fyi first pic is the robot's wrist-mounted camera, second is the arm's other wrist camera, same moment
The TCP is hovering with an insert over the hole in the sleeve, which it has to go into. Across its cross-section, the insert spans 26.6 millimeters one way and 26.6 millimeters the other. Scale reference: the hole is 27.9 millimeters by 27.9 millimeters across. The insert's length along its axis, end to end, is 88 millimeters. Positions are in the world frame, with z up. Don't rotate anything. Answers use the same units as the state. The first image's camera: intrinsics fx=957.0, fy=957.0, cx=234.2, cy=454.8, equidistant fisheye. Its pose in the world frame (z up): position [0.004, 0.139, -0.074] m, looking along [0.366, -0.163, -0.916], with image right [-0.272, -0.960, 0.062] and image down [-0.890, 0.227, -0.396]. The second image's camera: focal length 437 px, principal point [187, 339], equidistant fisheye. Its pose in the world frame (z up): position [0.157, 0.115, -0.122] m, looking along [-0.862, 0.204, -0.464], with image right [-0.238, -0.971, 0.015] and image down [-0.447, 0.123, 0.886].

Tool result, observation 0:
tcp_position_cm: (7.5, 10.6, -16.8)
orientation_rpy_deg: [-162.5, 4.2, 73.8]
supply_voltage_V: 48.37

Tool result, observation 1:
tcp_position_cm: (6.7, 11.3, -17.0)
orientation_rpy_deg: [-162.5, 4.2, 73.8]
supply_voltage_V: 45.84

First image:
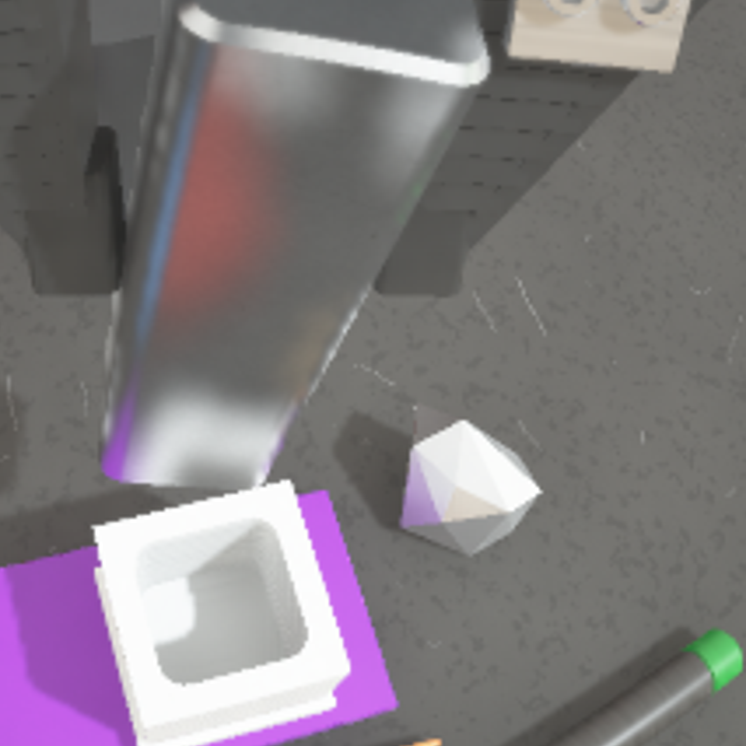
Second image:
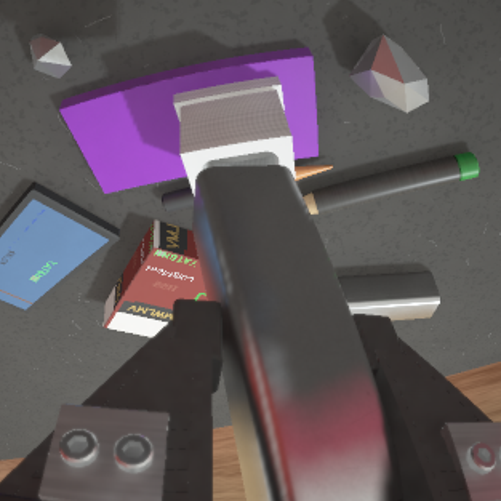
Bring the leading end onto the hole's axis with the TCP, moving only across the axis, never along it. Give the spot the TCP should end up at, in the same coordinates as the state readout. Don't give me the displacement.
(4.4, 11.2, -17.0)
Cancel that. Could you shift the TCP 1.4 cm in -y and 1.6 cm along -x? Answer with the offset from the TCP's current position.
(-1.6, -1.4, 0.0)
